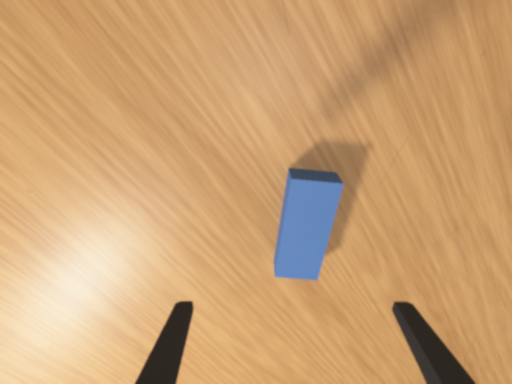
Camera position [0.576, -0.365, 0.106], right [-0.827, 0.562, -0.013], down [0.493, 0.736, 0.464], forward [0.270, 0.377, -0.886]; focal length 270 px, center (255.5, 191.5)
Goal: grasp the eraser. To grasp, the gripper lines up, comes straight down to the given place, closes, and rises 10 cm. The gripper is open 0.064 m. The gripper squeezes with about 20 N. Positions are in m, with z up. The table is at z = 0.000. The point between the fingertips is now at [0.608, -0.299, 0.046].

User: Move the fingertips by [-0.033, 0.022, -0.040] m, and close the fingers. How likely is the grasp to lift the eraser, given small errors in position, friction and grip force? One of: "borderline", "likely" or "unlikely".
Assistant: unlikely
